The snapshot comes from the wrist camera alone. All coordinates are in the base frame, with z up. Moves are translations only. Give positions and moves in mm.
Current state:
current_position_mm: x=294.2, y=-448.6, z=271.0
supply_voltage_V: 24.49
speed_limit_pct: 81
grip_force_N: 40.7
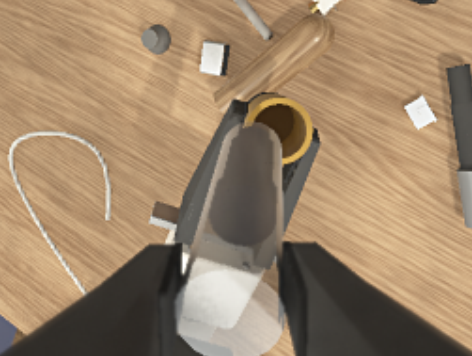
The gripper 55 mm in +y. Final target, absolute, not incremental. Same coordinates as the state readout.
x=294.2, y=-393.6, z=271.0
